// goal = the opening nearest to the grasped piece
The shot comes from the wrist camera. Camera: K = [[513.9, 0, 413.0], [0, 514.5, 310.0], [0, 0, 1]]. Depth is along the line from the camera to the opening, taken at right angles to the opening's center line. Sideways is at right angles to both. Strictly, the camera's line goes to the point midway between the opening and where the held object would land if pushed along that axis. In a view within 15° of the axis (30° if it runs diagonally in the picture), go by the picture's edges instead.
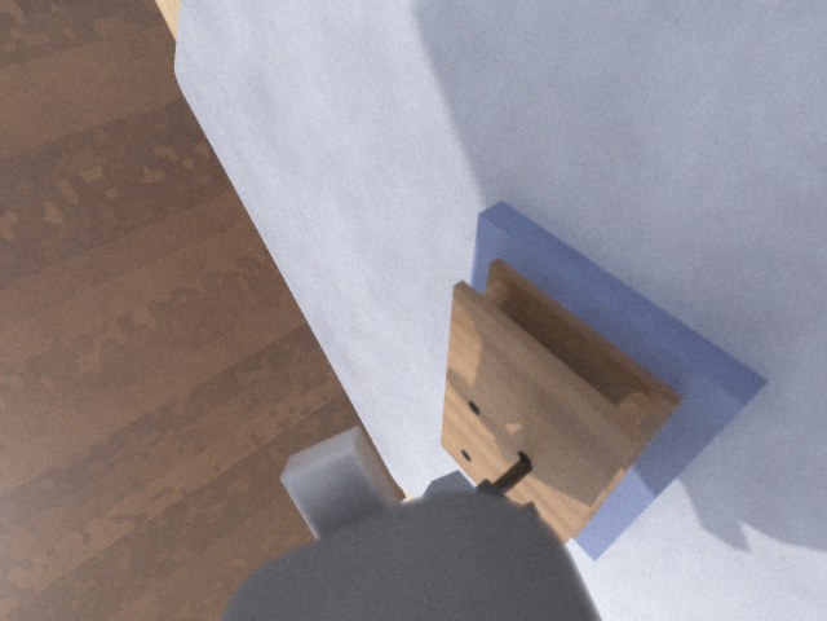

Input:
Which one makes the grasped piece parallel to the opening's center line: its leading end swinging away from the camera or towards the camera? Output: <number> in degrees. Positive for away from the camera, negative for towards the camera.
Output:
0

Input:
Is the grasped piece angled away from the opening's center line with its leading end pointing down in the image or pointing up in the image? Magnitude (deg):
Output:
0°
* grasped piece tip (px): (527, 463)
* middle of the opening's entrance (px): (524, 458)
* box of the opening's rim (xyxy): [517, 450, 531, 466]
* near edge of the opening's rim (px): (527, 455)
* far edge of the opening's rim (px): (521, 460)
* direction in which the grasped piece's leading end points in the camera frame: [0.78, -0.48, 0.40]
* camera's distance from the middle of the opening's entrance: 14.4 cm
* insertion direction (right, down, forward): [0.78, -0.48, 0.40]

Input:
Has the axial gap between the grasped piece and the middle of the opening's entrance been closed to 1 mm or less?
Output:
yes
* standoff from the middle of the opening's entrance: 0.1 mm
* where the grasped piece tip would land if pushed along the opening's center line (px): (528, 463)
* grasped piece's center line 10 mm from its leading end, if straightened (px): (500, 487)
